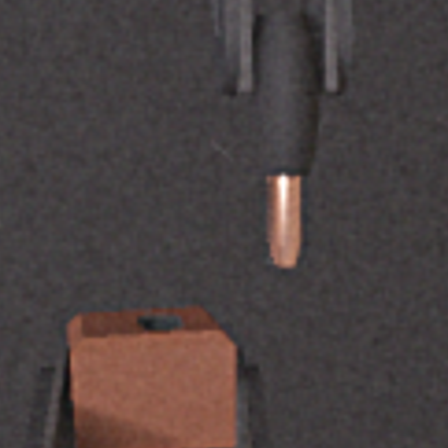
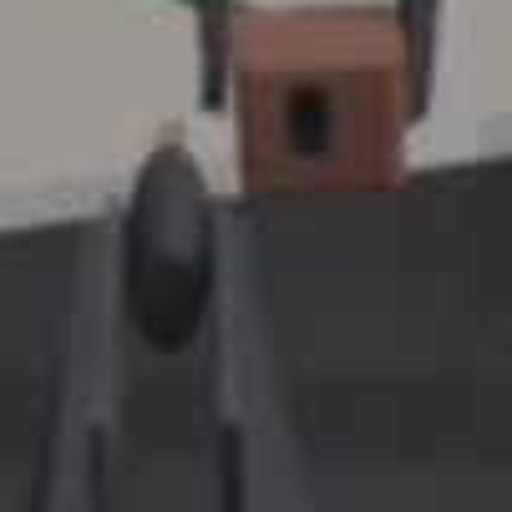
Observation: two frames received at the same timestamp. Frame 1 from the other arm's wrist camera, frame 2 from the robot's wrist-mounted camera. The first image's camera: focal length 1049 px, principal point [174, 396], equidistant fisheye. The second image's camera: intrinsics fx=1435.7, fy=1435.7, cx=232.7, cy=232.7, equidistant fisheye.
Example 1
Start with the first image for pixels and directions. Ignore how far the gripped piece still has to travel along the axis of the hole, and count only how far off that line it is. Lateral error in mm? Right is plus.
17.4 mm
